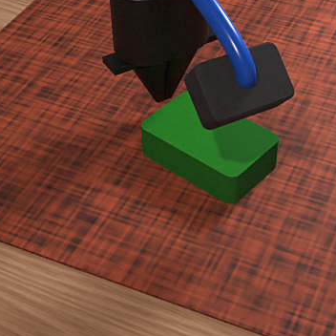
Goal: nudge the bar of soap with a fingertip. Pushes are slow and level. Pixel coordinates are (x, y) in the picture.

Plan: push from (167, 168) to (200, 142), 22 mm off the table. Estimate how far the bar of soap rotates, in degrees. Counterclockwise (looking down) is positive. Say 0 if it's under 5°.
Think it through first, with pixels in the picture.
In the picture, it goes mostly right.
The center of mass is at (208, 145). Projected to the push's height, it's at (209, 136).
The push's line passes through the center of mass.
Pushing right, through the center of mass, slides it with almost no turn.
Answer: 0
